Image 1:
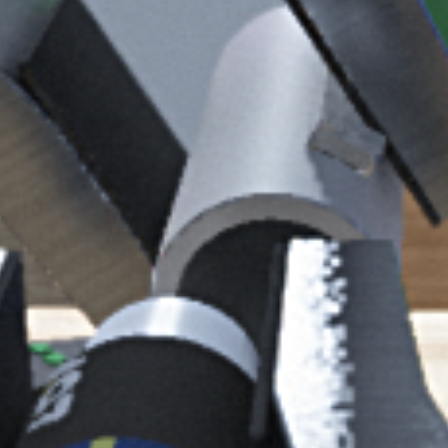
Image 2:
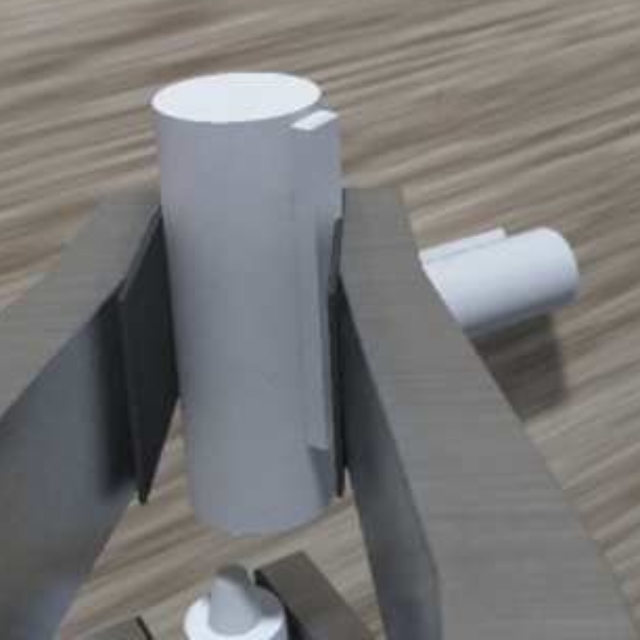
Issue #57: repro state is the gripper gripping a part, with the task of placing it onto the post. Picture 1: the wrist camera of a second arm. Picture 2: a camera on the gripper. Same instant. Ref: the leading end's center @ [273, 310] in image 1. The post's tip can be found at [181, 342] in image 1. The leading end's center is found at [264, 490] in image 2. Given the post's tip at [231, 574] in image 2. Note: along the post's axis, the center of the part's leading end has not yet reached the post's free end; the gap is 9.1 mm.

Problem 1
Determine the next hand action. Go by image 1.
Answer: Shift the part 5.9 mm left. Then guide it straight on.
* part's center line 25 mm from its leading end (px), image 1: [293, 194]
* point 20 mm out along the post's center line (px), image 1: [208, 239]
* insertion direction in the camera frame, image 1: [0.02, 0.33, -0.94]
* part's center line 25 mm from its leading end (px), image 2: [251, 310]
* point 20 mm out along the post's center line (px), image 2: [220, 434]
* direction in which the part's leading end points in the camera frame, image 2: [0.01, 0.94, 0.33]
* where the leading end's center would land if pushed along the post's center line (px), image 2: [268, 551]
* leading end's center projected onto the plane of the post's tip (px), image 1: [264, 361]
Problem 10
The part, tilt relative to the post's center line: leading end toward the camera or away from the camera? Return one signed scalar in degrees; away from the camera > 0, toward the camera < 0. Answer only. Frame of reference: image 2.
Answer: 0.0
